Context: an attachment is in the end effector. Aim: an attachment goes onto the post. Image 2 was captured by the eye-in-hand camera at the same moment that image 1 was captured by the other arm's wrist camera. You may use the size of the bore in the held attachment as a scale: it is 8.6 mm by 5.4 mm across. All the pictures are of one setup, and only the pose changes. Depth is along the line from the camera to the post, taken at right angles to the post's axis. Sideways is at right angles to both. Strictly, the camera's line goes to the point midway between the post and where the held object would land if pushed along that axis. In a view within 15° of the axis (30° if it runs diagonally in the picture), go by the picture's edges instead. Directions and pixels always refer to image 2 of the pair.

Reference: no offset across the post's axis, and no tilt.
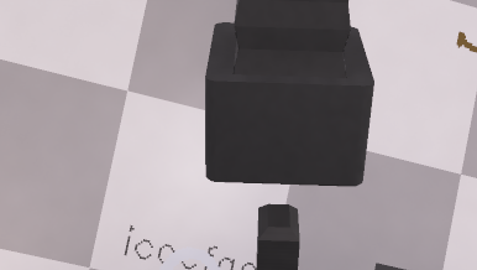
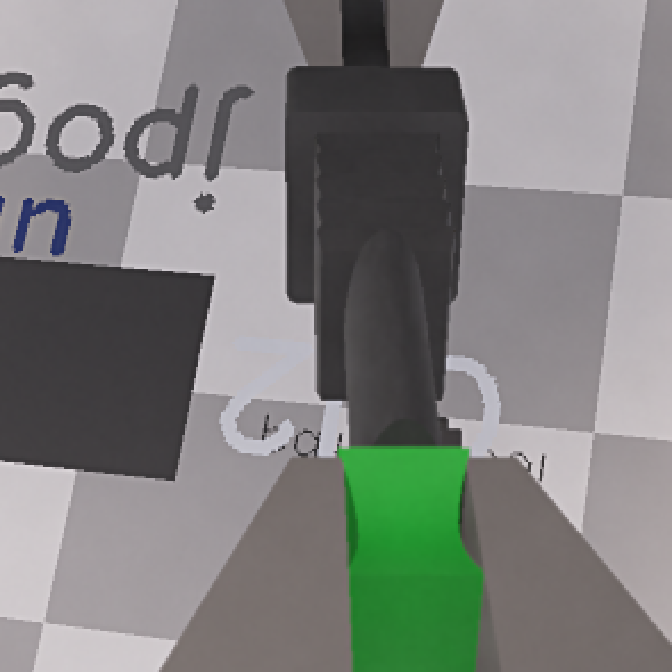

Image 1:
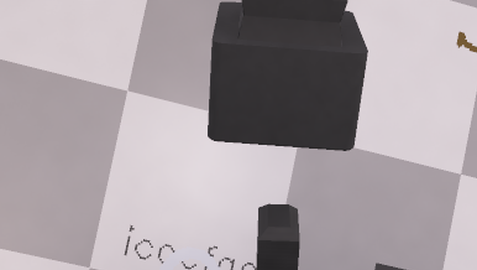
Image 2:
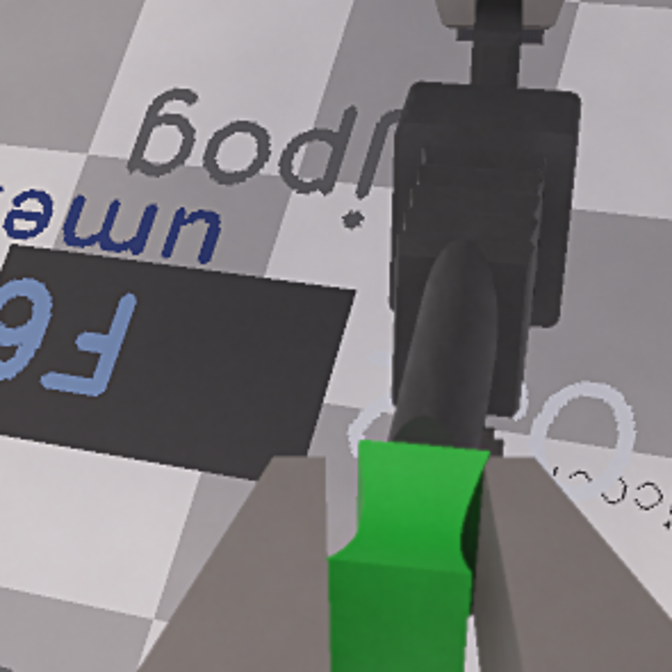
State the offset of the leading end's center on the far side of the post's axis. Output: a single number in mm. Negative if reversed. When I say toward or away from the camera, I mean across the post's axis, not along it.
+8.0
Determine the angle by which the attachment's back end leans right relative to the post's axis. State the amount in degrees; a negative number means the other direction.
-2
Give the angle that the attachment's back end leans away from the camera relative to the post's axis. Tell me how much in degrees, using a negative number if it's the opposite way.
+3

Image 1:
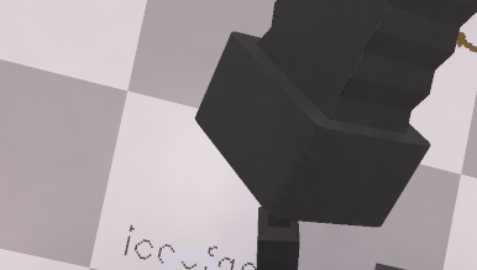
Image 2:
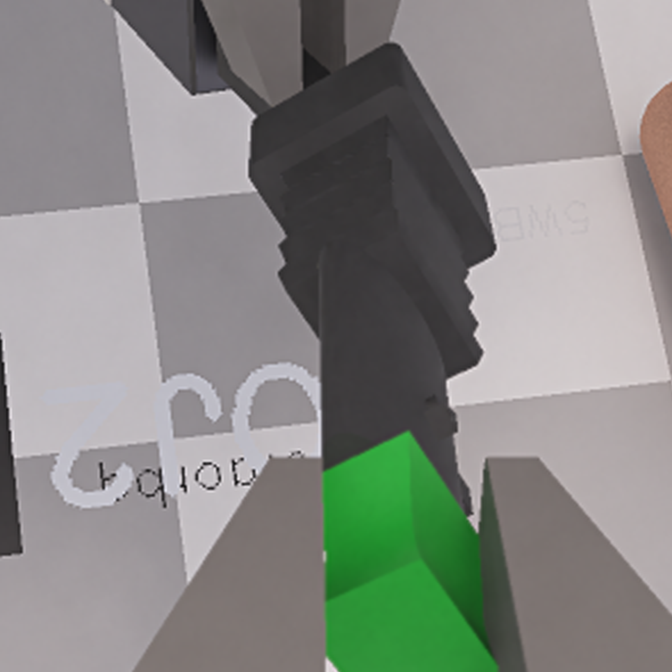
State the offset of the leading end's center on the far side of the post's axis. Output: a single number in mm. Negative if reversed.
-1.5
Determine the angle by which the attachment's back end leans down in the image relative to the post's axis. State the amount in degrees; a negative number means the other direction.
+16
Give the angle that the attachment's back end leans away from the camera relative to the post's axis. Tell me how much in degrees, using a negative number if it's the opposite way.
-16

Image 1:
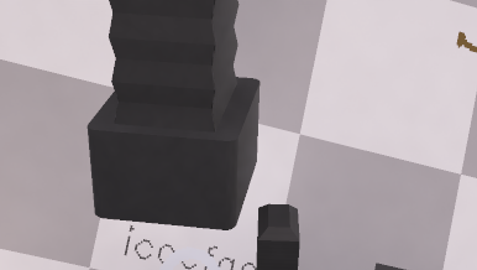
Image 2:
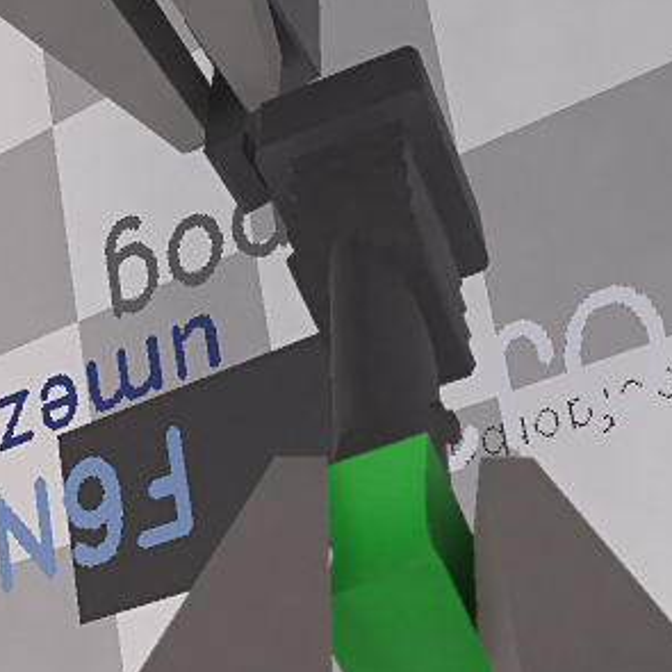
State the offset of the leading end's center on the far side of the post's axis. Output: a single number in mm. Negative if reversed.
-2.4
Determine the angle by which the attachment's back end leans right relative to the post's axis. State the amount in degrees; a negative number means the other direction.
0
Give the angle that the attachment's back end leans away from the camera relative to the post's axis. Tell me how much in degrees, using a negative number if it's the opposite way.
0

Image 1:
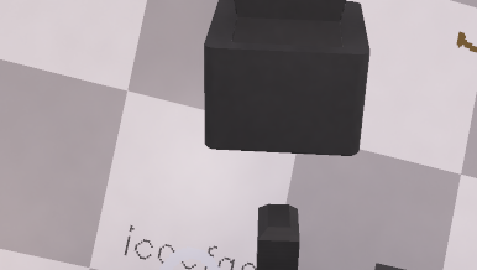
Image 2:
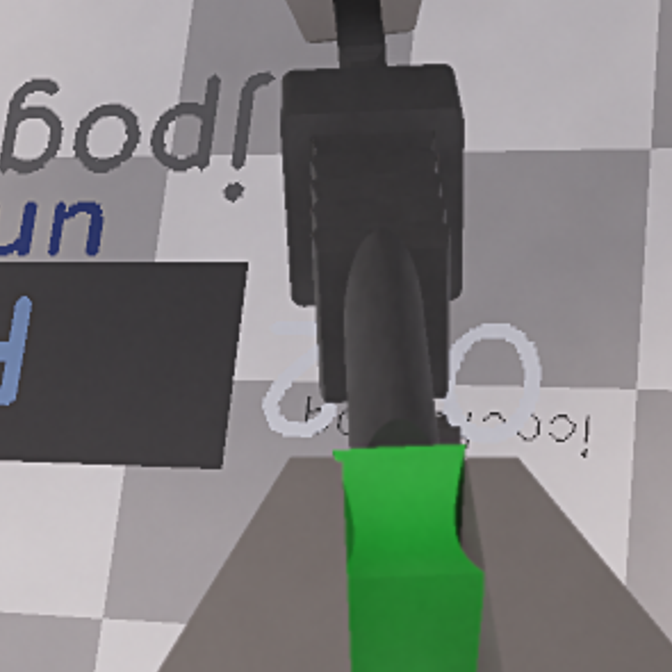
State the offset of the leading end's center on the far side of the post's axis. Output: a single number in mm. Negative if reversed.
+3.3
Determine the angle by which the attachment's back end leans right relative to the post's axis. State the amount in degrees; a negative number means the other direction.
0
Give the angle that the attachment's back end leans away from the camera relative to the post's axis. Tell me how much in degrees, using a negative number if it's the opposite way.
0

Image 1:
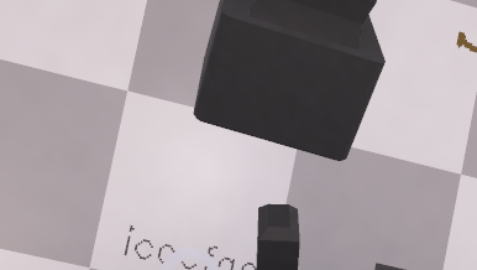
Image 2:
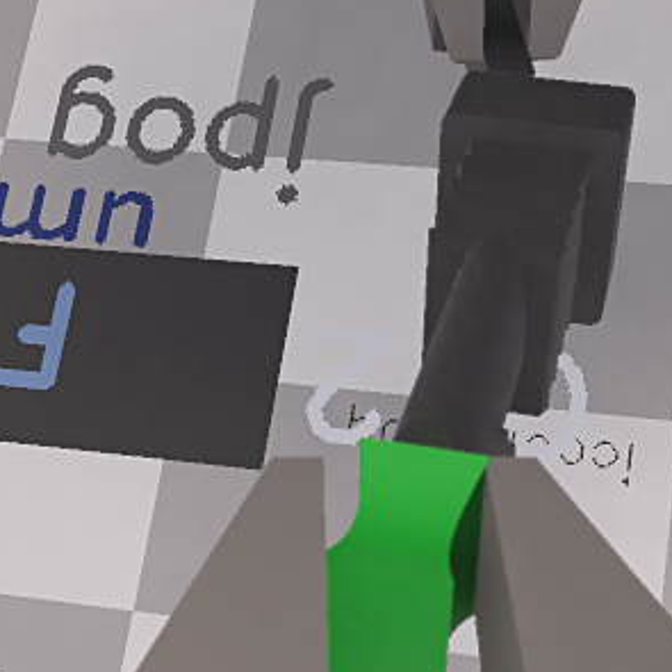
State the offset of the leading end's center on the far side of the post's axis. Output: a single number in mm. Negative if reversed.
+1.4
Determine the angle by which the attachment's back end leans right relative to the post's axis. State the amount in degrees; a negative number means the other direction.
-14
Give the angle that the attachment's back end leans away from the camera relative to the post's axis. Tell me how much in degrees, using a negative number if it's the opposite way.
-5
